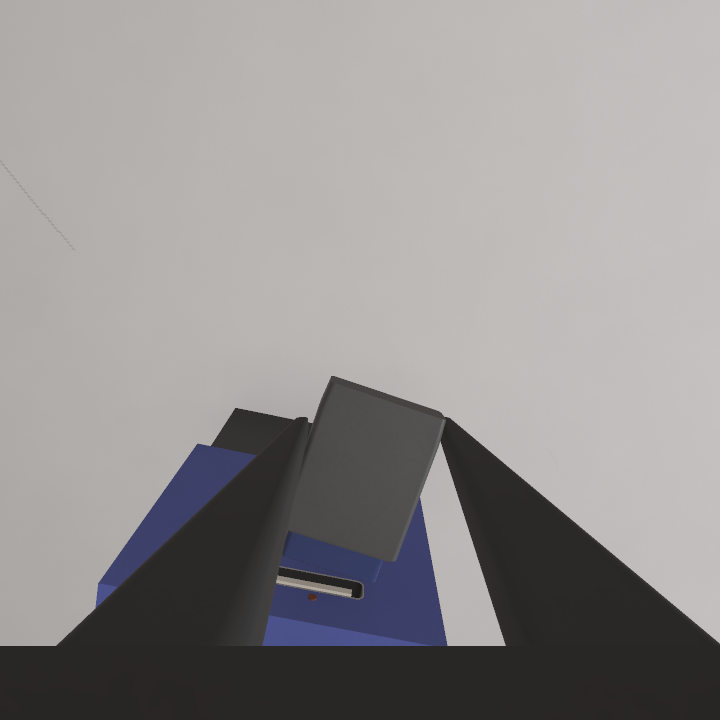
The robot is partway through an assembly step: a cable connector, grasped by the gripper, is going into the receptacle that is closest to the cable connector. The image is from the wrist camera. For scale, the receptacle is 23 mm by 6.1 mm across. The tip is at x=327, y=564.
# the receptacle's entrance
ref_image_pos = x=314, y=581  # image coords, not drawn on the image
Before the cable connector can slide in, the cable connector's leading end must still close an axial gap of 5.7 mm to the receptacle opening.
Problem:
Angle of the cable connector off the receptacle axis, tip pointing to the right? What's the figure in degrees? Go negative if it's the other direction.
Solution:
-6.8
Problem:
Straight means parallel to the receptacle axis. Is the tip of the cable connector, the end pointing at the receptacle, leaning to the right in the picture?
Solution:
No
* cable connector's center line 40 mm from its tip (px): x=385, y=403
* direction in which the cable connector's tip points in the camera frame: [-0.33, 0.94, 0.13]
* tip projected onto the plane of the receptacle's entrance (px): x=323, y=585
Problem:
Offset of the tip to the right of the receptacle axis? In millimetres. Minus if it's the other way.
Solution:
2.2
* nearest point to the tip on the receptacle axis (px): x=319, y=560
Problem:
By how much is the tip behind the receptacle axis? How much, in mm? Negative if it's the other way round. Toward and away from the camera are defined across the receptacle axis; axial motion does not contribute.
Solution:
-0.6
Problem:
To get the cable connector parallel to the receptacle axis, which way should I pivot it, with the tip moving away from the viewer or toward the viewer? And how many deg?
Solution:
away, 7.1°
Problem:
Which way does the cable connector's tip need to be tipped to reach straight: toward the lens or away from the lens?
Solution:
Away from the lens, by 7.1°.
